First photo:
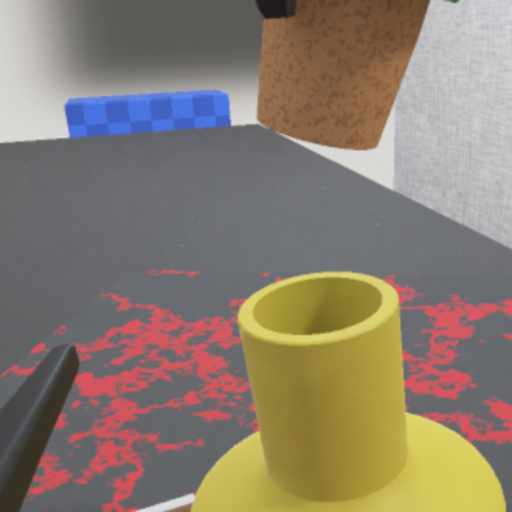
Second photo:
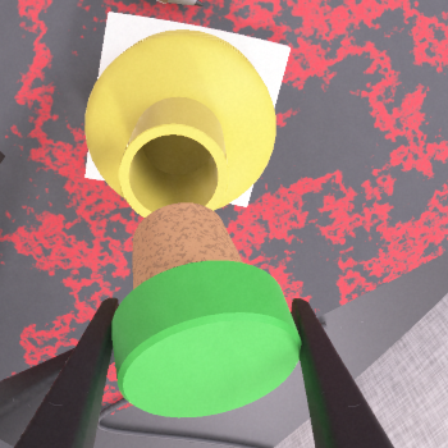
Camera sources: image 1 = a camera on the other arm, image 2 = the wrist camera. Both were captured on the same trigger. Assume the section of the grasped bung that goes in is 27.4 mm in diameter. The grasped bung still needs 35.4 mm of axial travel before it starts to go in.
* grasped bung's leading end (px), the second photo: (179, 238)
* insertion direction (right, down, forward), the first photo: [0.13, 0.86, 0.49]
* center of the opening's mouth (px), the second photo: (173, 177)
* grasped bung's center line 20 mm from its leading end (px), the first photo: (343, 13)
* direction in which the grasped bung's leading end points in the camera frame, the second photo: [-0.19, -0.77, 0.61]

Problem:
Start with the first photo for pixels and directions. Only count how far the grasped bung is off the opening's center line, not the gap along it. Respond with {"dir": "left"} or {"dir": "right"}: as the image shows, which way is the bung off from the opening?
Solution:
{"dir": "right"}

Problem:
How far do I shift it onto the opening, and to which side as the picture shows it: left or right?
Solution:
4.2 mm to the left
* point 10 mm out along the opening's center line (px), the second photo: (171, 189)

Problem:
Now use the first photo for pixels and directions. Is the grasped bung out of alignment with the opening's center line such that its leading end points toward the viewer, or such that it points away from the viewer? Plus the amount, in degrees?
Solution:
away, 1.1°

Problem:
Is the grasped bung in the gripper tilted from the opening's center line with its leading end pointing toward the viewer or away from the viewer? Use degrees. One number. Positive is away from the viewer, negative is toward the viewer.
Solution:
1.1

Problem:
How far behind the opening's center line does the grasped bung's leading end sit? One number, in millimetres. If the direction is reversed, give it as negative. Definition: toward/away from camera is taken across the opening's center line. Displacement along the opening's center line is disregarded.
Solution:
0.5

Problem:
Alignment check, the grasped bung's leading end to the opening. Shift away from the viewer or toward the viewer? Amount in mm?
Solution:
toward, 0.5 mm
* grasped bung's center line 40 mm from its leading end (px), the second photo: (212, 374)
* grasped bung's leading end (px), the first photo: (317, 130)
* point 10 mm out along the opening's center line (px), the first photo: (311, 260)
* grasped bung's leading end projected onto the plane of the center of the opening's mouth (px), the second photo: (183, 186)
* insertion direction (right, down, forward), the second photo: [0.00, -0.58, 0.81]
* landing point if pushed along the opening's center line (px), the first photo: (336, 300)
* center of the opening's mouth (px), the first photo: (317, 303)
